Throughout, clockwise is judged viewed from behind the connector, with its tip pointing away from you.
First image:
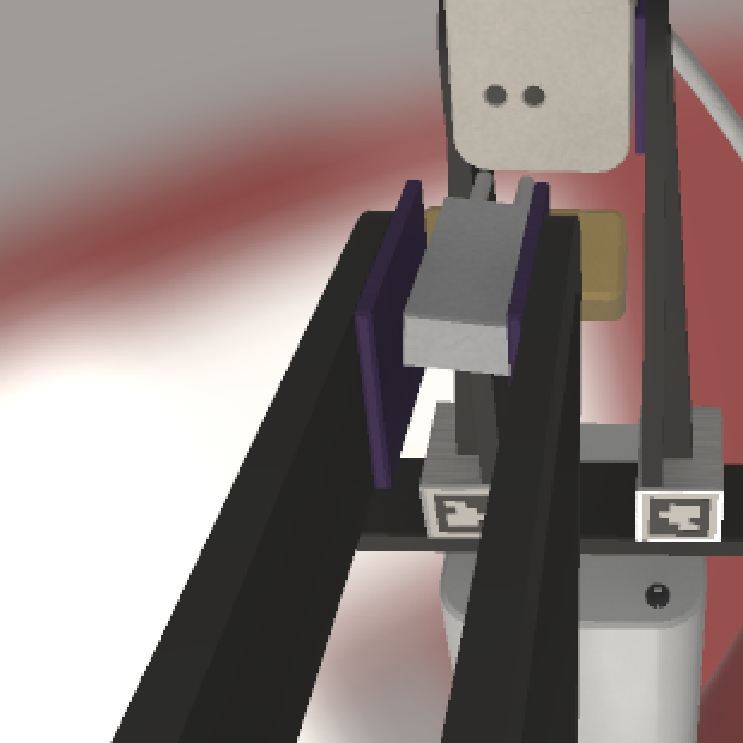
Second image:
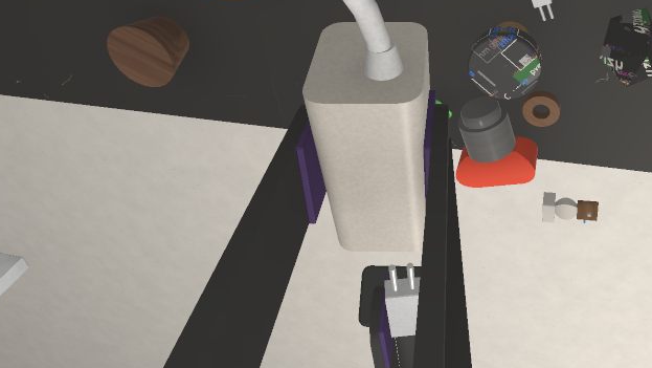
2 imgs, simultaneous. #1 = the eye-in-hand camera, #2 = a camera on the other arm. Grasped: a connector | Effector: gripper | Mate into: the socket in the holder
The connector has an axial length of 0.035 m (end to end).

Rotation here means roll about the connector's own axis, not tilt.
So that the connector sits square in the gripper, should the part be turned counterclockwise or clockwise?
counterclockwise
